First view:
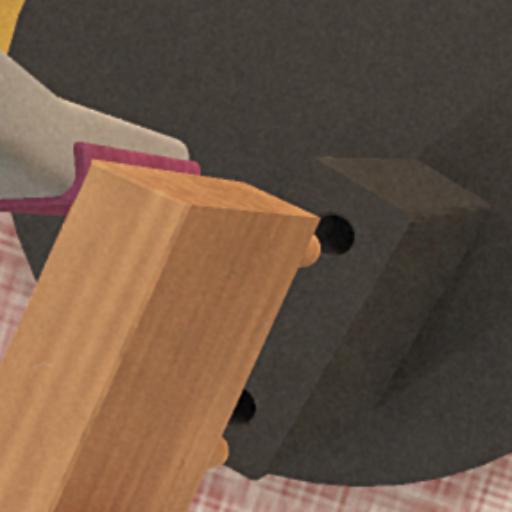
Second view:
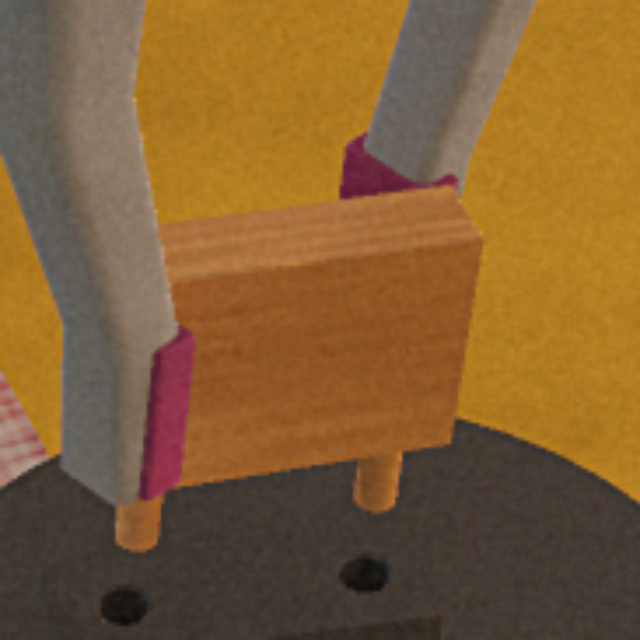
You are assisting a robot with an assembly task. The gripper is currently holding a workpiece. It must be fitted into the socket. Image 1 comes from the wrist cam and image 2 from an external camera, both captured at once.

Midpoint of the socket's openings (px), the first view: [282, 322]
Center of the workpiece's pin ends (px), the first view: [256, 349]
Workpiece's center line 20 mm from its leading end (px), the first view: [187, 360]
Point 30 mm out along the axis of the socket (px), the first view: [190, 351]
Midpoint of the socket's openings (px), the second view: [245, 588]
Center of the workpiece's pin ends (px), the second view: [256, 520]
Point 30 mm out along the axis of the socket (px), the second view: [253, 431]
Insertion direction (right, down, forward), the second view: [-0.08, 0.73, 0.68]
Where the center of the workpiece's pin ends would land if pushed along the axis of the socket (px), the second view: [251, 607]
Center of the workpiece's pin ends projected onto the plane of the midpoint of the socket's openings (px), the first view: [303, 333]

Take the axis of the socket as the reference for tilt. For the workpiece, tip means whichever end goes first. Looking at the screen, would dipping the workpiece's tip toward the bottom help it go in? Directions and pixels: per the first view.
No

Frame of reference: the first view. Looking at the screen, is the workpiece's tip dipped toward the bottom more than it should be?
Yes

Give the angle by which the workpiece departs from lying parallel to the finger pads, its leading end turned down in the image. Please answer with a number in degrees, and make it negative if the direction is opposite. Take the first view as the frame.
0

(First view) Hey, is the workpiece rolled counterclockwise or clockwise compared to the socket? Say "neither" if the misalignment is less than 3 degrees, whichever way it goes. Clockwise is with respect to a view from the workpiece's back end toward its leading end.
Counterclockwise

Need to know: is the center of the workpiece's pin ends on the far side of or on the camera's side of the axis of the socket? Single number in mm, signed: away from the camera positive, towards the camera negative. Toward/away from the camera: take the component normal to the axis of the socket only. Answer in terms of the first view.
-2.4

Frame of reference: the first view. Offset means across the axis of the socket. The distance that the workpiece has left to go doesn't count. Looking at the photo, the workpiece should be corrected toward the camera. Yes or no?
No

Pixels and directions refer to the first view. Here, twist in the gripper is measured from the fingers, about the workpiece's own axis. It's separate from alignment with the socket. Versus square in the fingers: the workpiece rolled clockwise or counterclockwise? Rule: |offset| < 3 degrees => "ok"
Clockwise

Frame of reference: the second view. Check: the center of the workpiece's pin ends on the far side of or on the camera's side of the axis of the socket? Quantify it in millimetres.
3.5 mm to the camera's side

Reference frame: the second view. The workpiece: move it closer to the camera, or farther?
Farther
